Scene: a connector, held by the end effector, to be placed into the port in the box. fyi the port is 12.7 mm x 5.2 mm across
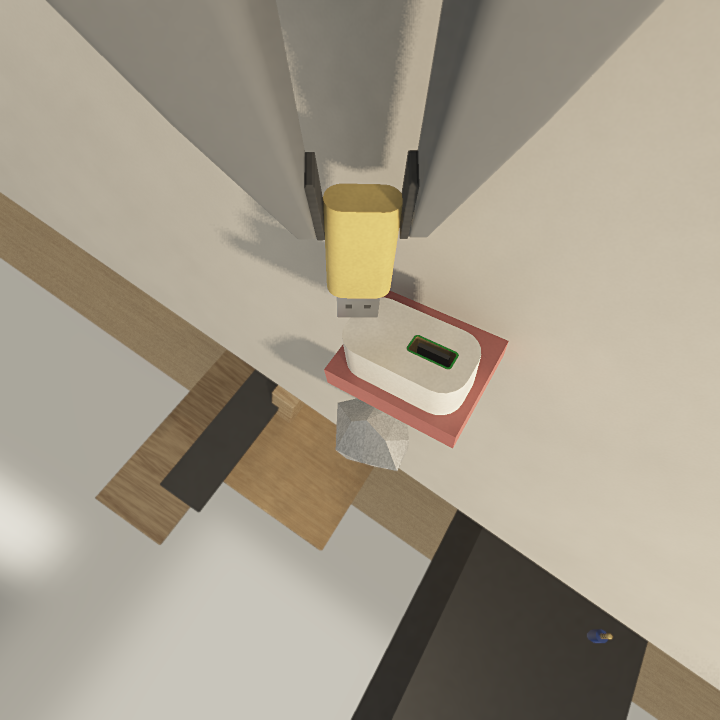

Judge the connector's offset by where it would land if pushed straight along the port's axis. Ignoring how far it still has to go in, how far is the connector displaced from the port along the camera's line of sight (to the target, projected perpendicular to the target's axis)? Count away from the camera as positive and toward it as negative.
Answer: +14.2 mm
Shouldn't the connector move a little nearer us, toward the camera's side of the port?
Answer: Yes
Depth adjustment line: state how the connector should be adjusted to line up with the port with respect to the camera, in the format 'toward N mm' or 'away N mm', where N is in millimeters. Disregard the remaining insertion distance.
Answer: toward 14.2 mm
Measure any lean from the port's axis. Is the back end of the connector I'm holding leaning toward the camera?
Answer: Yes.
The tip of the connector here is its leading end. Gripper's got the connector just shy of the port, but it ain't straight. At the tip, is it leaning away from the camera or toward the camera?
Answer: Away
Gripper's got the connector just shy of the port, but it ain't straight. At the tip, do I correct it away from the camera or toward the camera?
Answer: Toward
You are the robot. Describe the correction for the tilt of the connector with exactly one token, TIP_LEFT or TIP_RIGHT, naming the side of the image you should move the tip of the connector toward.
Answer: TIP_RIGHT
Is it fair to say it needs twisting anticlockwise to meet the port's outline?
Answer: No
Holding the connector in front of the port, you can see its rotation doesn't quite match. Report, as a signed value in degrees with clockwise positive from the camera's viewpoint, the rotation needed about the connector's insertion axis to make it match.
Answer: +33 degrees
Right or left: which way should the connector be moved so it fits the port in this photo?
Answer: right
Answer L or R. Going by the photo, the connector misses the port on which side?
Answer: L
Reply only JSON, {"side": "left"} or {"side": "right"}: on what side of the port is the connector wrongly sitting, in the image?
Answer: {"side": "left"}
